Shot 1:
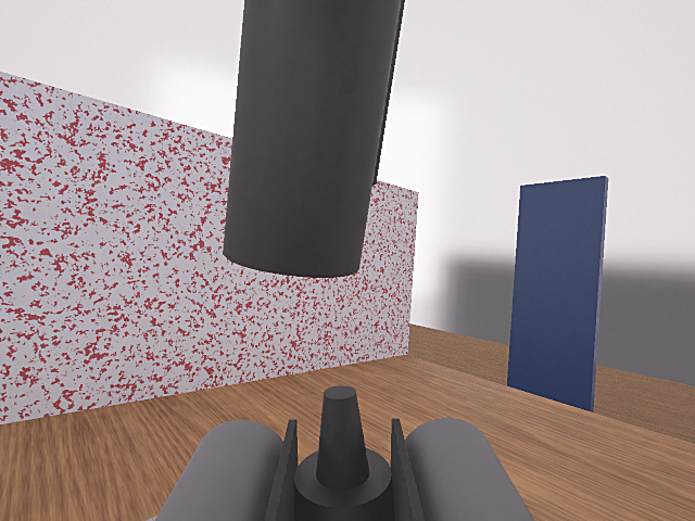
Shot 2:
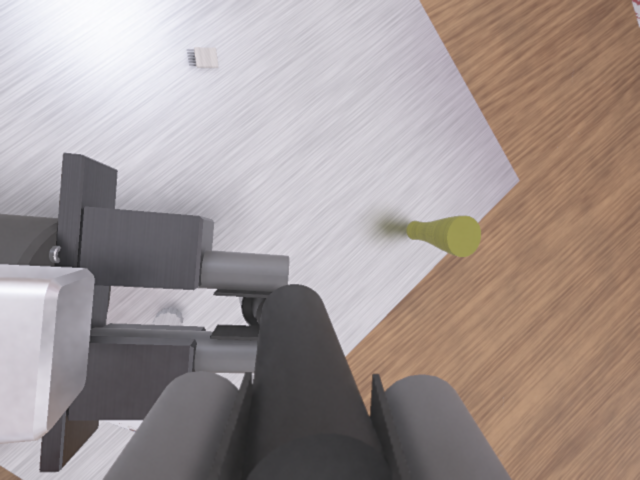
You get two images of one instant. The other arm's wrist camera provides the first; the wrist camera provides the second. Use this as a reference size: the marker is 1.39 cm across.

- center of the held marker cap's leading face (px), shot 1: (292, 260)
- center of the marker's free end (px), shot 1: (339, 392)
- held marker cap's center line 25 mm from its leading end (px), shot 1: (318, 51)
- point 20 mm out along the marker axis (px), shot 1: (333, 236)
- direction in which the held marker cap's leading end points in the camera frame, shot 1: [-0.14, 0.97, 0.17]
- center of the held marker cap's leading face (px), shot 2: (293, 314)
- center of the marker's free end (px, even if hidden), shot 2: (279, 320)
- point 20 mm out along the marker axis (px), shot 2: (290, 337)
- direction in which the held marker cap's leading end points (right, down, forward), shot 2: [-0.13, -0.16, 0.98]
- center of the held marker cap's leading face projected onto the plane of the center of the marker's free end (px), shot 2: (283, 303)
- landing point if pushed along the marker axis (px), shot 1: (298, 390)
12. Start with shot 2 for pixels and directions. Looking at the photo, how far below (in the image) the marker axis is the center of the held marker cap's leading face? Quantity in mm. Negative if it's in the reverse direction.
-5
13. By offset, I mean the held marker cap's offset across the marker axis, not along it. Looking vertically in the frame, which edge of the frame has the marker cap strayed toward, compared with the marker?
The top edge
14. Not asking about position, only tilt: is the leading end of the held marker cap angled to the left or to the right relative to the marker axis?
right
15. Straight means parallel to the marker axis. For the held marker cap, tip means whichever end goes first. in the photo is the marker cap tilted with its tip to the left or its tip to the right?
right
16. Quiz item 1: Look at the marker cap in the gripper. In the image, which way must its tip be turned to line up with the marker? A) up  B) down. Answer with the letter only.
B
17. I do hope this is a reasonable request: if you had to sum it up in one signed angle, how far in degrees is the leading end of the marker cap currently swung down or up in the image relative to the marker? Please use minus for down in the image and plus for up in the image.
+10°
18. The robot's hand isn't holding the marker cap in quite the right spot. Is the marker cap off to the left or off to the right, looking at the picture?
It's off to the right.
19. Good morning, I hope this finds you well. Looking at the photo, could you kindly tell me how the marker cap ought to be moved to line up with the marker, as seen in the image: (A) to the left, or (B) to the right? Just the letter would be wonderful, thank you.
A
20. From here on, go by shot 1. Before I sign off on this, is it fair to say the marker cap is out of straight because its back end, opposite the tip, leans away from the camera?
No
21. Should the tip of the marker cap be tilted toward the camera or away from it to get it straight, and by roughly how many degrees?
Toward the camera, 8°
